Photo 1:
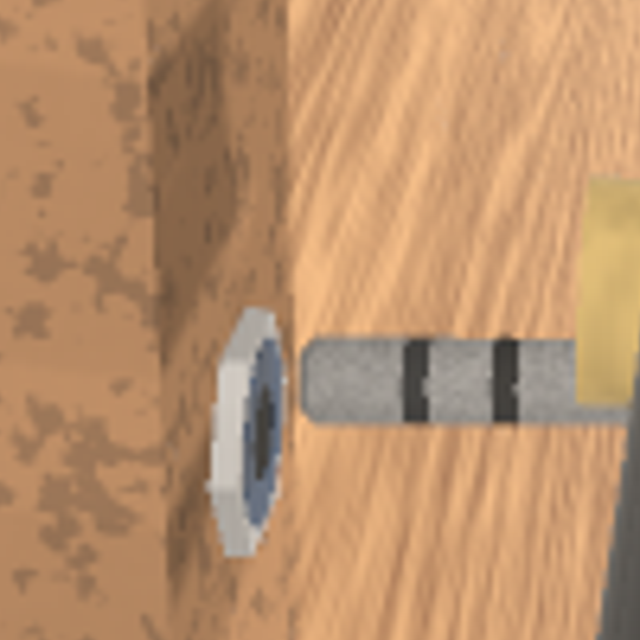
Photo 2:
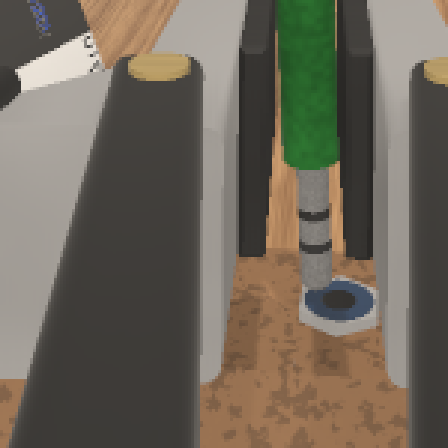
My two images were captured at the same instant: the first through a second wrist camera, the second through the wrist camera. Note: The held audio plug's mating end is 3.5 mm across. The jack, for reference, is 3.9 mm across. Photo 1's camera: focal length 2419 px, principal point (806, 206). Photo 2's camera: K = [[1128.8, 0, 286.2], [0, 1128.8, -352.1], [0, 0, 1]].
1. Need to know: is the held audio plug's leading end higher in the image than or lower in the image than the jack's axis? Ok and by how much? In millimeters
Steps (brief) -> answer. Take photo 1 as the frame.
Tip at (302, 380), jack at (263, 432)
Gap along the axis ≈ 1.7 mm
Pushed straight in, it lands at (260, 378)
Its miss has a component of 54.0 px up in the image
Scale that way ≈ 25.16 px/mm
Offset = 54.0 / 25.16 = 2.1 mm
Final answer: 2.1 mm higher
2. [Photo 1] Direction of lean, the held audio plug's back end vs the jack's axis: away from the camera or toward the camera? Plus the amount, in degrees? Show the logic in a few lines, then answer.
If it were straight, the held audio plug would be seen about 80° from end-on
It's seen about 79° from end-on
Its back end leans 80 - 79 = 1° toward the camera, so its tip points away from the camera
Final answer: 1° toward
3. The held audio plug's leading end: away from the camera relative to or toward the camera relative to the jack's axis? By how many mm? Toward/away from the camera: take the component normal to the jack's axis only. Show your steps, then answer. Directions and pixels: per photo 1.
Photo 1: tip at (302, 380), jack at (263, 432)
Photo 2: tip at (316, 284), jack at (339, 299)
Let g be the gap along the axis, d the offset away from photo 1's camera, and s the offset downward in photo 1
s ≈ -2.1 mm
In photo 1 it looks 1.4 mm out along the axis: 0.98 g + 0.19 d = 1.4
In photo 2 it looks -2.5 mm across the axis (right is positive): 0.5 d + 0.87 s = -2.5
Solving: g = 1.7 mm, d = -1.3 mm
Final answer: 1.3 mm toward
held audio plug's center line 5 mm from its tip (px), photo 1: (428, 381)
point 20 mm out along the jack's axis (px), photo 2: (340, 117)
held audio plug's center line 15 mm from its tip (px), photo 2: (311, 147)
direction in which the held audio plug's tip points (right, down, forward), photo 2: [0.04, 1.00, -0.01]
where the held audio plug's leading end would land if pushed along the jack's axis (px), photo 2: (316, 299)
